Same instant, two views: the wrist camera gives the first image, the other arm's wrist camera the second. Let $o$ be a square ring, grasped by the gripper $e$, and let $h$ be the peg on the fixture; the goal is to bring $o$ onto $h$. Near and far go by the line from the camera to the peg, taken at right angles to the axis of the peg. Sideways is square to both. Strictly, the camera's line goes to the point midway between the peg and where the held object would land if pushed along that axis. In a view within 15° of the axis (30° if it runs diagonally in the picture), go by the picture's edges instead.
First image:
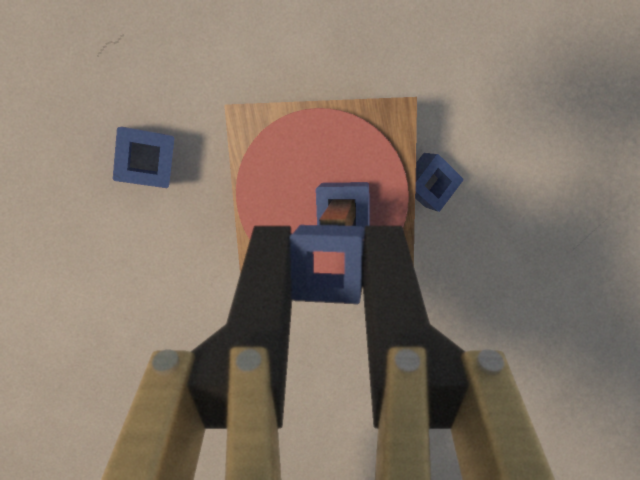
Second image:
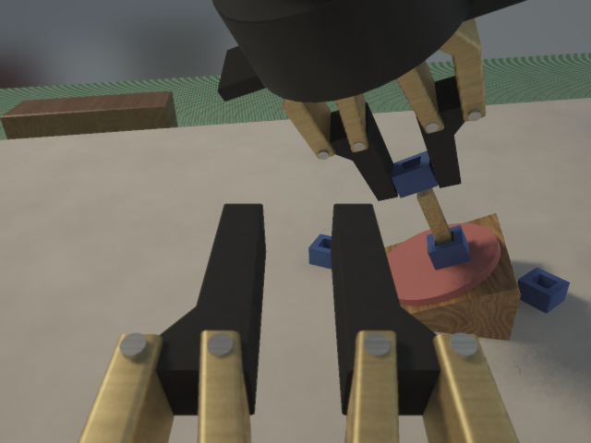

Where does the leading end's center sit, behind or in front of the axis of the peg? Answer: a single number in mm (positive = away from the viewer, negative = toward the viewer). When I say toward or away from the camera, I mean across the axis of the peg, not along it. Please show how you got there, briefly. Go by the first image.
The first image: leading end at (330, 256), peg at (332, 232)
The second image: leading end at (419, 184), peg at (424, 192)
Let g be the gap along the axis, d the offset away from the first image's camera, and s the offset to the right in the first image
s ≈ 2.4 mm
In the first image it looks 6.2 mm out along the axis: 0.27 g + 0.96 d - 0.03 s = 6.2
In the second image it looks 4.4 mm out along the axis: 0.91 g - 0.33 d - 0.23 s = 4.4
Solving: g = 7.1 mm, d = 4.5 mm
So: 4.5

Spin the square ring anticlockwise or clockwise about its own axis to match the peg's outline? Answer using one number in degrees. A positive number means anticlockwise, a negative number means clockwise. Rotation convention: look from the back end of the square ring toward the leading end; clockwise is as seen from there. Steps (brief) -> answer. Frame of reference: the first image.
Across its leading end, its midline runs from (299, 255) to (363, 258)
Matched to the peg, that would run from (299, 256) to (363, 257)
So it's rolled about 2° clockwise
So: 2

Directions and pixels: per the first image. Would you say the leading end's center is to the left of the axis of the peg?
No
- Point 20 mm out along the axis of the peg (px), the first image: (322, 252)
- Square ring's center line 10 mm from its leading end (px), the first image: (325, 268)
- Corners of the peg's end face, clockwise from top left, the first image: (319, 219), (345, 219), (345, 244), (320, 244)
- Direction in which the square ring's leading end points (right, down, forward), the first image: [0.13, -0.28, 0.95]
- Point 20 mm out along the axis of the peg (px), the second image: (408, 155)
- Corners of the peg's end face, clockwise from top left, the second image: (417, 191), (431, 186), (432, 193), (416, 198)
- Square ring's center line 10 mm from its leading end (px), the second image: (411, 165)
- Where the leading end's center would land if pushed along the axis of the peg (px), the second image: (425, 197)
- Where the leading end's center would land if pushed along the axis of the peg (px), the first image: (333, 249)
